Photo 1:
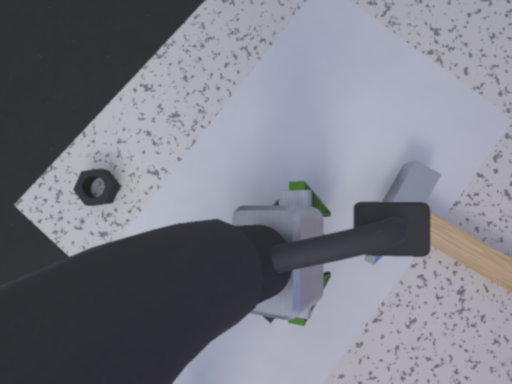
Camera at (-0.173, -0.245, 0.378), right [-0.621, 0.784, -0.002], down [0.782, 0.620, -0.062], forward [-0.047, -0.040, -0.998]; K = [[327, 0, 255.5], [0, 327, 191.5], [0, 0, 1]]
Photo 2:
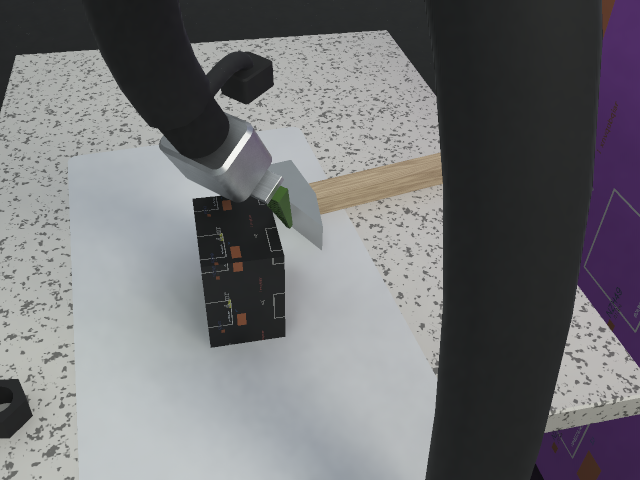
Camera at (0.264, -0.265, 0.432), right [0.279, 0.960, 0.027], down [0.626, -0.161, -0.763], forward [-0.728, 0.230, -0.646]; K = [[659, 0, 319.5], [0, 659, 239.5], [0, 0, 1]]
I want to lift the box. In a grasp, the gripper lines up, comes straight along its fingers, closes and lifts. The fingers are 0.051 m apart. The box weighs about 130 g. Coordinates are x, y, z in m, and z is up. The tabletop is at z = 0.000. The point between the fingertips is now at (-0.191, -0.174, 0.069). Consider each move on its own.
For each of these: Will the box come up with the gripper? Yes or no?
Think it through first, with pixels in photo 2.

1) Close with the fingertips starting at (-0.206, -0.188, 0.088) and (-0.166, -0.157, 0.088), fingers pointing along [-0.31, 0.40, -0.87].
Open fingertips: (245, 189) and (290, 211)
Their height above the table: 0.088 m
Way in: clear.
The fingers overlap it by 0.007 m from their tips.
They meet a corner or a slope.
That's too steep for friction to hold.
Answer: No

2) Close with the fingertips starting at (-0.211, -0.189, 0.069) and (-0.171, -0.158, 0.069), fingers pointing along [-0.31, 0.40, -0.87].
Open fingertips: (243, 203) and (287, 225)
Their height above the table: 0.069 m
Way in: clear.
The fingers overlap it by 0.029 m from their tips.
They meet a corner or a slope.
That's too steep for friction to hold.
Answer: No
